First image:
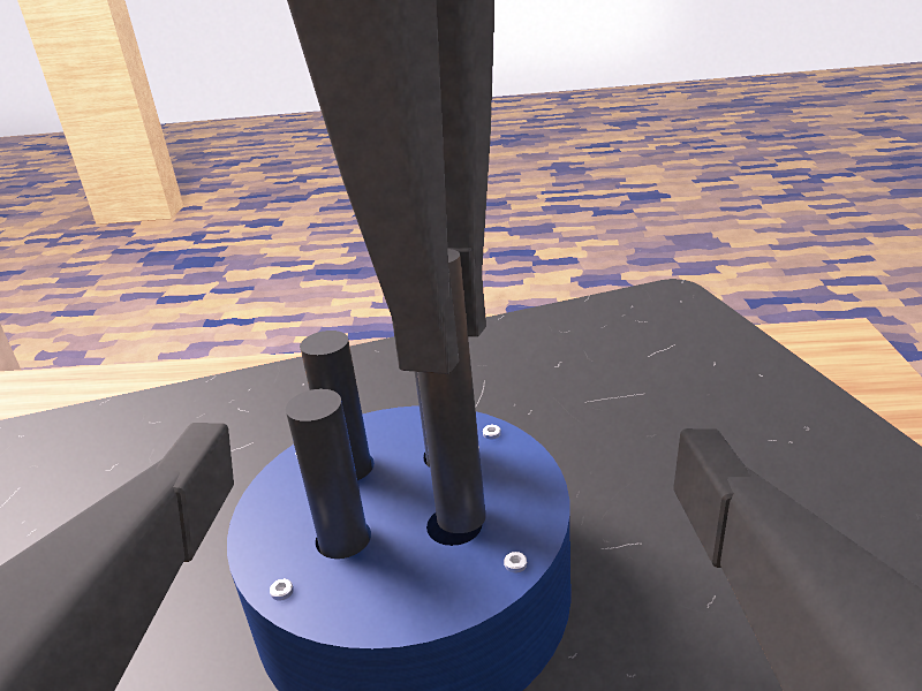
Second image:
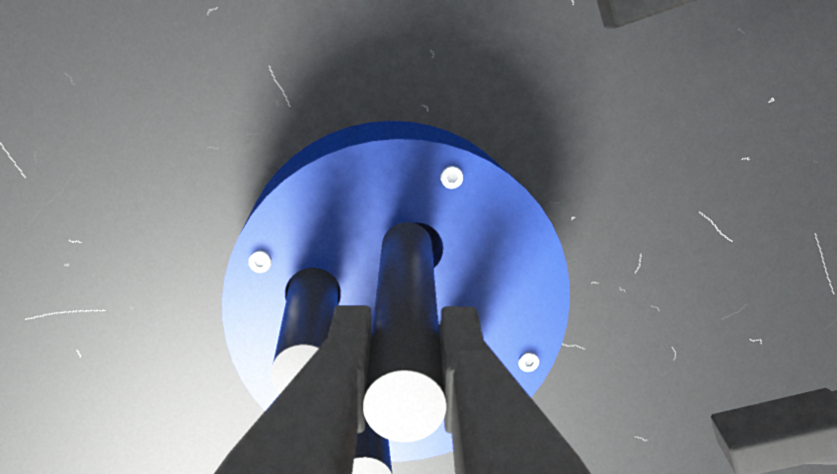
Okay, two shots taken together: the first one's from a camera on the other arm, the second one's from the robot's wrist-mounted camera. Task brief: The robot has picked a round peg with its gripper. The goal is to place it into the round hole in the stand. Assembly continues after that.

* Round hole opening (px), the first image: (454, 524)
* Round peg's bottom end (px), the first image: (461, 517)
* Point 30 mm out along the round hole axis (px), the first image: (444, 438)
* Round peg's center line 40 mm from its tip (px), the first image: (446, 390)
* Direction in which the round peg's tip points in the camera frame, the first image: [0.09, 0.91, 0.41]
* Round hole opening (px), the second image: (415, 249)
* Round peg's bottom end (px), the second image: (406, 246)
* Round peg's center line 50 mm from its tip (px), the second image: (405, 333)
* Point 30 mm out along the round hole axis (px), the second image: (428, 290)
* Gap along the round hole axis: 0.8 mm
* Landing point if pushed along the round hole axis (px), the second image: (406, 245)
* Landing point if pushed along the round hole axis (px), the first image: (461, 519)
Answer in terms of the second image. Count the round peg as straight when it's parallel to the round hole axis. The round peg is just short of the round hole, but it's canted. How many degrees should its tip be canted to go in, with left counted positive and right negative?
+5.7°
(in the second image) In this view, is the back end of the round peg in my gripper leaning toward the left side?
Yes
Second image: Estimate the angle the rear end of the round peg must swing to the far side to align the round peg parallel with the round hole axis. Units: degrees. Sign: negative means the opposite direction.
-1.0
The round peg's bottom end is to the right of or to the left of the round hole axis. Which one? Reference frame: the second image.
Left
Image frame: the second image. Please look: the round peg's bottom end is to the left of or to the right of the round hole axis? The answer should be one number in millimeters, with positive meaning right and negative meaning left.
-2.0
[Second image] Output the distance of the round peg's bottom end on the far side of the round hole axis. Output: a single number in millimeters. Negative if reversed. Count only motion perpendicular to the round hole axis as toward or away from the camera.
-1.9
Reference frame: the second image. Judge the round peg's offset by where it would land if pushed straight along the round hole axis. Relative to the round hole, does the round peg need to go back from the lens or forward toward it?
Back from the lens, 1.9 mm.
